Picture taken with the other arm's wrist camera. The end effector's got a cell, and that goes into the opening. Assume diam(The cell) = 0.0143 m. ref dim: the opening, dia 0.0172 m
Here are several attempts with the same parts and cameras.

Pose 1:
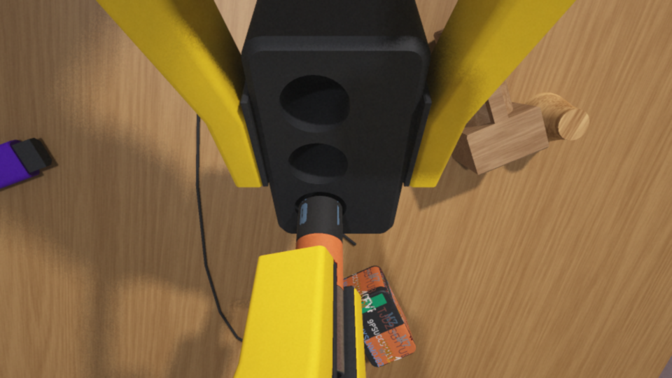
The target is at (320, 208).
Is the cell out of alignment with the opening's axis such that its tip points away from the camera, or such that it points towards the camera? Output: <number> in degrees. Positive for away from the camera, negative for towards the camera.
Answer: 0
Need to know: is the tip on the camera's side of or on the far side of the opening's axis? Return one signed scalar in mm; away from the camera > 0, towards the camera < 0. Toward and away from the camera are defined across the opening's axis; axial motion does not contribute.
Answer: 0
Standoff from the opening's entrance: 0 mm

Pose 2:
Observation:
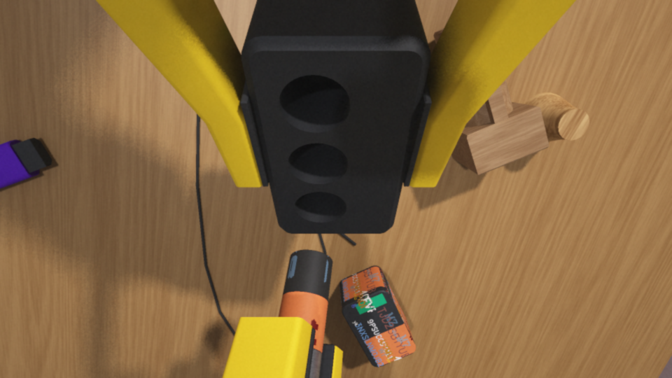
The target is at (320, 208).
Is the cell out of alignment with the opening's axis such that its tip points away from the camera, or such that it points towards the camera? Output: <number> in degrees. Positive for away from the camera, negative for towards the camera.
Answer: -3
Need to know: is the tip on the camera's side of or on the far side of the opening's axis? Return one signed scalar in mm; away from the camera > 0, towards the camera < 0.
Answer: 12
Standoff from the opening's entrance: 13 mm

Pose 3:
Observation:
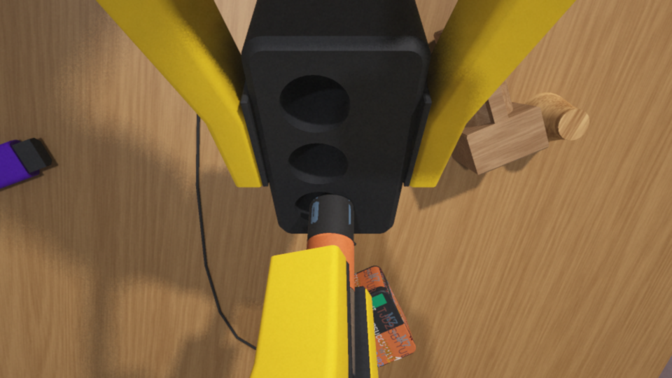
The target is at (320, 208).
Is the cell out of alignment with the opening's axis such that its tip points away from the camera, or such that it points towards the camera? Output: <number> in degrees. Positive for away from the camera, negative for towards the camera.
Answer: -2
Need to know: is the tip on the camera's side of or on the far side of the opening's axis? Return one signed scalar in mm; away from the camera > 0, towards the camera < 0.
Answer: -1
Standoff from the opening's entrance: 0 mm

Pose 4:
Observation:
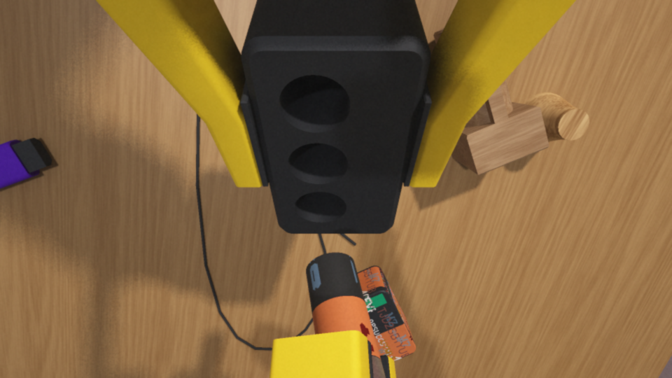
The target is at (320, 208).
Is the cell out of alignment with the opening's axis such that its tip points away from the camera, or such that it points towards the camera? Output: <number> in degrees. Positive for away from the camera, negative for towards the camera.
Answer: 8
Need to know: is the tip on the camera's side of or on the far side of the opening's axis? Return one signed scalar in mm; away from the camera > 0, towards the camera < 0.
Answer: -1
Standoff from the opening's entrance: 22 mm

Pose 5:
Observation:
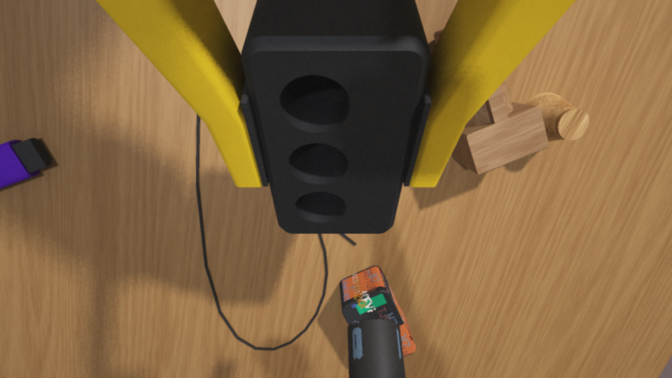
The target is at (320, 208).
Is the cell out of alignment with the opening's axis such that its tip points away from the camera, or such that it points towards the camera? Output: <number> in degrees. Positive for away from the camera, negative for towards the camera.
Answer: -2
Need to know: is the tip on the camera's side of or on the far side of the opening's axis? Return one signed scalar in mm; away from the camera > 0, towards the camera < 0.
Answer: 4
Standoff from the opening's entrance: 37 mm
